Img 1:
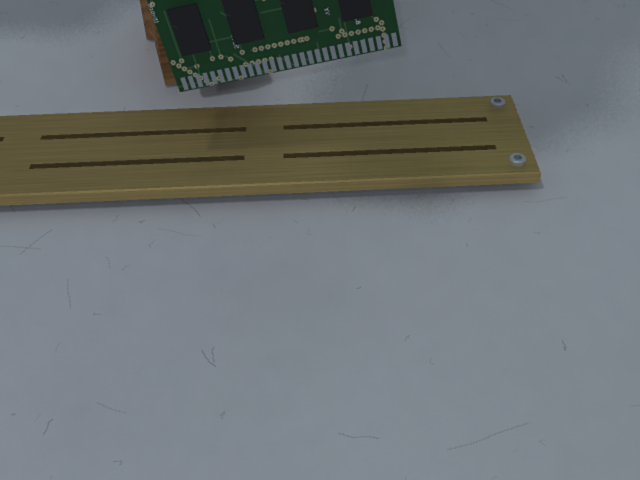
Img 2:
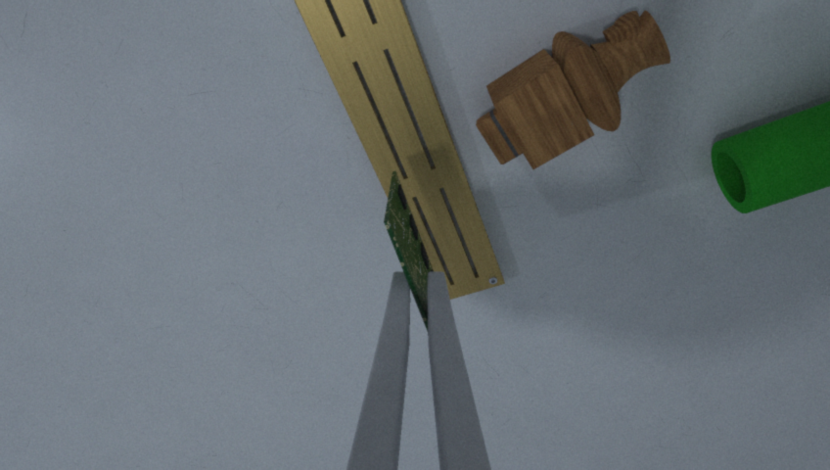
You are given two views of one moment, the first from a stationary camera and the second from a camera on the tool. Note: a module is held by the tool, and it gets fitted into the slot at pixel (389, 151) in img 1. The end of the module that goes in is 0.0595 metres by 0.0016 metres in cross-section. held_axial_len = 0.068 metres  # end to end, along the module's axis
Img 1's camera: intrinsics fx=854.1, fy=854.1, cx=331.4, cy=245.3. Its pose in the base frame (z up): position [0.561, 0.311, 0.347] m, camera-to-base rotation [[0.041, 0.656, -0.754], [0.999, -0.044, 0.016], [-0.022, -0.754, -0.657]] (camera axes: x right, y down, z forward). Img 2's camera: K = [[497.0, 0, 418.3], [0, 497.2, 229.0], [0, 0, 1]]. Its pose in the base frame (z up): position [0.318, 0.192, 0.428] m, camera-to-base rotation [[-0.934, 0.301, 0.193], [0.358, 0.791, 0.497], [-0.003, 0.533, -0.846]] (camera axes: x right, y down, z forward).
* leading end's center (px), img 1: [289, 68]
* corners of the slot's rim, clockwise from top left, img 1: [284, 153], [494, 144], [495, 149], [284, 158]
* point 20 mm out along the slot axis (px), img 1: [391, 89]
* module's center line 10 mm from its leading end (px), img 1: [279, 32]
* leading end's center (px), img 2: [416, 230]
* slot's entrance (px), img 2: [434, 243]
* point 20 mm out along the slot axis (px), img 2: [435, 265]
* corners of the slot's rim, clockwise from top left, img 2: [412, 198], [416, 196], [454, 283], [450, 285]
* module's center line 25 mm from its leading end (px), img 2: [417, 251]
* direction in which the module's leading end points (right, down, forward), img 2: [-0.01, -0.34, 0.94]
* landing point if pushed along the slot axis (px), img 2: [417, 201]
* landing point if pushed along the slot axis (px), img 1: [294, 154]
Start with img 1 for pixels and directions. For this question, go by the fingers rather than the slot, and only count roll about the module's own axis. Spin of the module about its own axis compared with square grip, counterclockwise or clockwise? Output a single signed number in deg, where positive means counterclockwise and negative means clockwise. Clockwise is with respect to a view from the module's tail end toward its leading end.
19.4
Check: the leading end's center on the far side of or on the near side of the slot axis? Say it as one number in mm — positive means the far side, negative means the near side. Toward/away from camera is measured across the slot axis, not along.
-1
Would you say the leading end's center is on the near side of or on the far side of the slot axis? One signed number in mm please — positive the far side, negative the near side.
-1
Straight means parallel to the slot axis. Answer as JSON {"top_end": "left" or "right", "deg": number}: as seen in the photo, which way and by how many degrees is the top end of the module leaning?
{"top_end": "left", "deg": 11.3}
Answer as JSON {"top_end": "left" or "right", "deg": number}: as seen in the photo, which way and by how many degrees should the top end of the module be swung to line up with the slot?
{"top_end": "right", "deg": 11.3}
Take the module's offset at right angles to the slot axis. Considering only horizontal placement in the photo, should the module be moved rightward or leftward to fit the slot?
It should be moved rightward.
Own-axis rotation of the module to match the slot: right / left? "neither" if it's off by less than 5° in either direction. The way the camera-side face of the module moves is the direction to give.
neither
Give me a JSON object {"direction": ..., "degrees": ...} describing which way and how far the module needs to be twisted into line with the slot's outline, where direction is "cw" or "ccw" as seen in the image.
{"direction": "ccw", "degrees": 1.6}
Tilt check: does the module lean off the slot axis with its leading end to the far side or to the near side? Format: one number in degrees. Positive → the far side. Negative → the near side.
-4.5
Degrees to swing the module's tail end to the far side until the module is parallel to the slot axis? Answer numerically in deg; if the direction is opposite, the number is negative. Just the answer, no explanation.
-4.5
